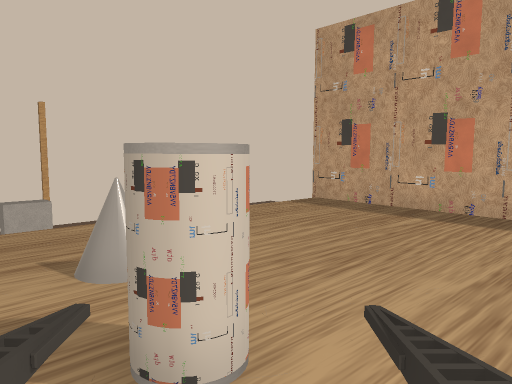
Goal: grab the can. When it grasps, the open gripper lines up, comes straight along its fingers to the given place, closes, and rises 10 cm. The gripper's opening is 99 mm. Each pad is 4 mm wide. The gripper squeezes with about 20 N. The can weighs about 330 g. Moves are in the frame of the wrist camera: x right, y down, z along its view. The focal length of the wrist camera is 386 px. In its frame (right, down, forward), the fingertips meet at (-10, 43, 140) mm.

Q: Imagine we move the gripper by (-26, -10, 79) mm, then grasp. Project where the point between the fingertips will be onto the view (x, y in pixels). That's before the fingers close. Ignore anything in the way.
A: (191, 250)

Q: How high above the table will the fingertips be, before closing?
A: 62 mm

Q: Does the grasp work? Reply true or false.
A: true

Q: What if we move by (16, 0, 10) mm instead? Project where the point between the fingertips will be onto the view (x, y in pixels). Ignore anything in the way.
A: (271, 302)

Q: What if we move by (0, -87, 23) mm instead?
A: (231, 87)

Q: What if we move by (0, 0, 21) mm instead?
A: (231, 295)

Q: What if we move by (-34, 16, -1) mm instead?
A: (133, 355)

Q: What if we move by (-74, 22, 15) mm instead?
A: (46, 353)

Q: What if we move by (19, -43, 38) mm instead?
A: (275, 190)

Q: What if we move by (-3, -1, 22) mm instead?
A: (223, 291)

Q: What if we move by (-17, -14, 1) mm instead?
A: (181, 272)
